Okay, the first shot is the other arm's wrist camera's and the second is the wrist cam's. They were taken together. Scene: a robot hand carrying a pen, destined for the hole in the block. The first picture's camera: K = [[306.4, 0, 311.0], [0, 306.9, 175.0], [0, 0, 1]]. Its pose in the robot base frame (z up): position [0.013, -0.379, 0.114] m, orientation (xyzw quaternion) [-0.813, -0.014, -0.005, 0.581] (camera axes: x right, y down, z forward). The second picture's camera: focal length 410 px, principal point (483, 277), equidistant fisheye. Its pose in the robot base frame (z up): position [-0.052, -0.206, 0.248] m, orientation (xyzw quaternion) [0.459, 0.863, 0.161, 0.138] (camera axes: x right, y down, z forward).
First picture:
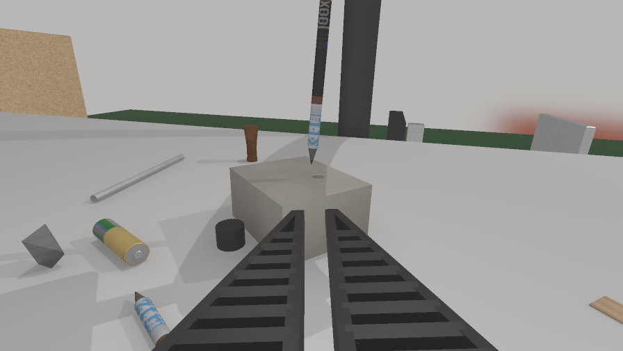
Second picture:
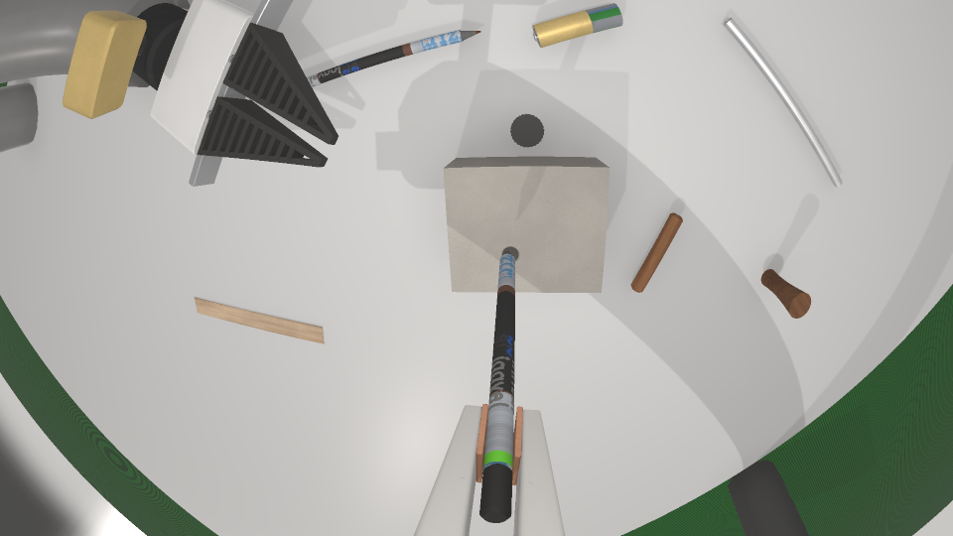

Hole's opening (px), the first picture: (317, 176)
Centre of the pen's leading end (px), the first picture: (311, 163)
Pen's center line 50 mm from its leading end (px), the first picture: (317, 90)
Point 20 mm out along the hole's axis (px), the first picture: (318, 149)
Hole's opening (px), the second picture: (510, 254)
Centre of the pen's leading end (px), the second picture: (507, 250)
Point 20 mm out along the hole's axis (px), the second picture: (509, 269)
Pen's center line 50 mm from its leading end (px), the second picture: (505, 303)
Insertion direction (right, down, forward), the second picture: [0.09, -0.40, 0.91]
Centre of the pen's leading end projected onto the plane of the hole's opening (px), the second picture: (508, 243)
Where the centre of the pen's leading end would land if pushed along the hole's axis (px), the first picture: (311, 178)
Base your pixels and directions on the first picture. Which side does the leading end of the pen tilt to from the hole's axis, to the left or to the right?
Left
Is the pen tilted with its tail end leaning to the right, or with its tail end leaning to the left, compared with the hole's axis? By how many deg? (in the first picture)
Right, 3 degrees
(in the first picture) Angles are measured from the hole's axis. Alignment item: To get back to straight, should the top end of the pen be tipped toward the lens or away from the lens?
The top end should be tipped 4° toward the lens.
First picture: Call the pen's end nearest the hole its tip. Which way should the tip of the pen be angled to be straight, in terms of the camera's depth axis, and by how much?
Away from the camera, 4°
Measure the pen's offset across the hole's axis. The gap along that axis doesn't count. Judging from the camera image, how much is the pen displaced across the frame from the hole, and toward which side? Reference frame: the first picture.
5 mm toward the left
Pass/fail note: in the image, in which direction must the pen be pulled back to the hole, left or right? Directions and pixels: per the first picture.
Right
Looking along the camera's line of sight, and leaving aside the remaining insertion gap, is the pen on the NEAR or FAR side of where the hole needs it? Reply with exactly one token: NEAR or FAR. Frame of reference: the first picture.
NEAR
